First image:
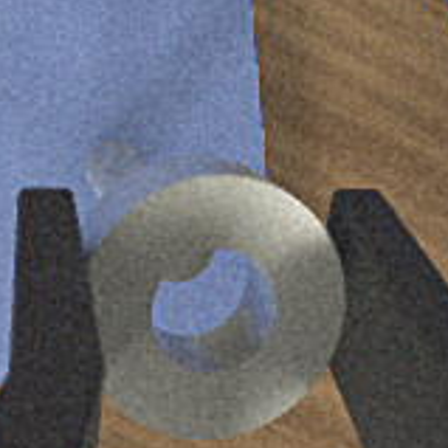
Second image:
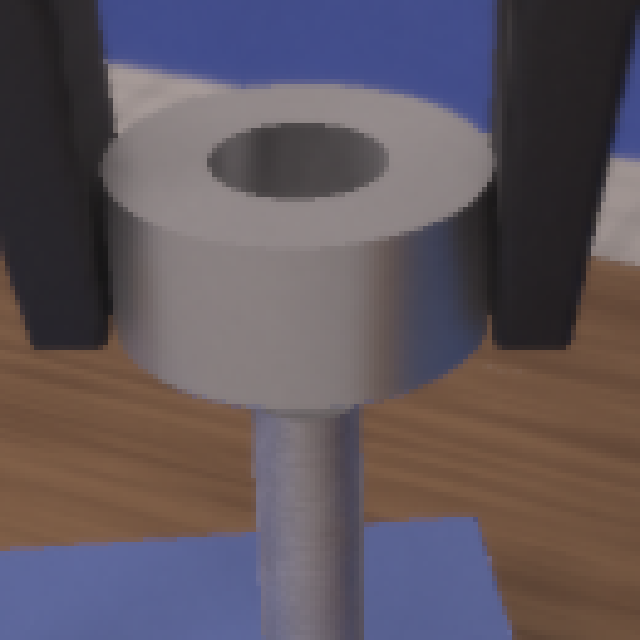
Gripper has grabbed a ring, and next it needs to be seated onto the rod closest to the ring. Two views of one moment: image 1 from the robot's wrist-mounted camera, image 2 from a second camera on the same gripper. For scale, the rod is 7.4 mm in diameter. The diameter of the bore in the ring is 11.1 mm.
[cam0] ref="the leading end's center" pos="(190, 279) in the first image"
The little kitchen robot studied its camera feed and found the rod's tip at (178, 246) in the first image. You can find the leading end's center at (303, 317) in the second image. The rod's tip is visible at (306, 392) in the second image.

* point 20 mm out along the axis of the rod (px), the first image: (223, 302)
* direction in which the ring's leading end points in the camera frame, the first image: [0.01, -0.16, 0.99]
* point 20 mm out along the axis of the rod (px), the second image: (298, 103)
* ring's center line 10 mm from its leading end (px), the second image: (298, 170)
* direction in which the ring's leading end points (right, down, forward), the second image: [0.00, 0.80, 0.60]
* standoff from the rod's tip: 6.4 mm
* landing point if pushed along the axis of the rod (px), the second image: (305, 405)
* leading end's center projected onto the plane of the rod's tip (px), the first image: (177, 262)

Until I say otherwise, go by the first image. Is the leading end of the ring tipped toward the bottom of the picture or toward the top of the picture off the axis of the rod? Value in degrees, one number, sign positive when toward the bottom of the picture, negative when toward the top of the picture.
0

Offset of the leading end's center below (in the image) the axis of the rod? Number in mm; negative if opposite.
1.6

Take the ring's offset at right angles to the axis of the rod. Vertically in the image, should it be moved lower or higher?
Higher

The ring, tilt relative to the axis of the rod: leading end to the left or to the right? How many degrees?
0°
